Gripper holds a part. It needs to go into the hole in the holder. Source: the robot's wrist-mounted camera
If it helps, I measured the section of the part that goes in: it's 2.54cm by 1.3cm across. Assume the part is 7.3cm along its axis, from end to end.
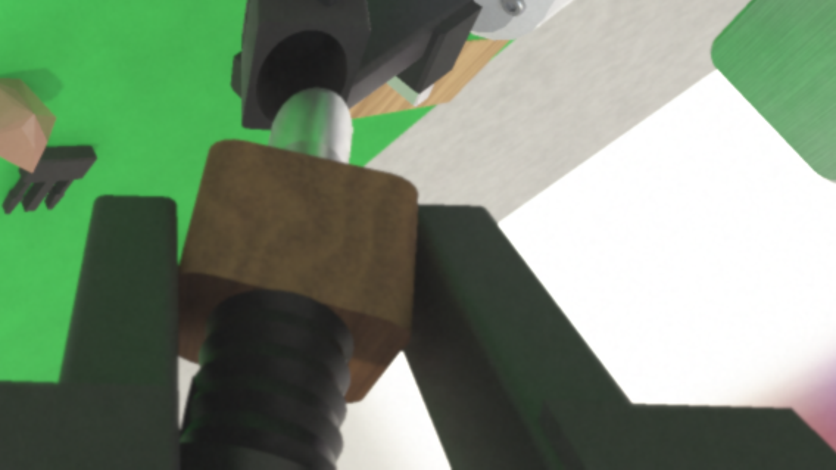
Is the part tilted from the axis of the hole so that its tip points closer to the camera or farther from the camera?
Farther
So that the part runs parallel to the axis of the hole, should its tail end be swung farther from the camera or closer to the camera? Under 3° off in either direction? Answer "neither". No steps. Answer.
neither
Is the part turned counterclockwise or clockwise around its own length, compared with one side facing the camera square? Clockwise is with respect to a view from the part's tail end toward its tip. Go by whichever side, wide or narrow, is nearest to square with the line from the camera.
Clockwise
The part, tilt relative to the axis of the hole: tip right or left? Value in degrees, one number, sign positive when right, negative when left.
+11
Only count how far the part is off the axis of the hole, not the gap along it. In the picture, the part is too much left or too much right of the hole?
Too much right
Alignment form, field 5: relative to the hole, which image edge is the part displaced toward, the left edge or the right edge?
Right edge
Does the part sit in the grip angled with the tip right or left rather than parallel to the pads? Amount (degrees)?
13° right
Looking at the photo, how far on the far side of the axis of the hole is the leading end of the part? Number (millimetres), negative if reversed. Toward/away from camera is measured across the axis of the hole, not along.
+2.6
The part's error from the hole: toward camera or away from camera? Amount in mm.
Away from camera, 2.6 mm.
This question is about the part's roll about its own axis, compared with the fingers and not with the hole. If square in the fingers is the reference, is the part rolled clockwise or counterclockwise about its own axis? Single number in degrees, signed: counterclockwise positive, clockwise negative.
0
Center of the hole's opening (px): [300, 82]
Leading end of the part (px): [310, 132]
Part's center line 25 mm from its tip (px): [288, 268]
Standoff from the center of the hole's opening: 8.5 mm
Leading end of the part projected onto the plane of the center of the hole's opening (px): [307, 91]
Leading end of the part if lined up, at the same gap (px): [303, 123]
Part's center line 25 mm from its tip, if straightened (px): [320, 274]
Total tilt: 11°
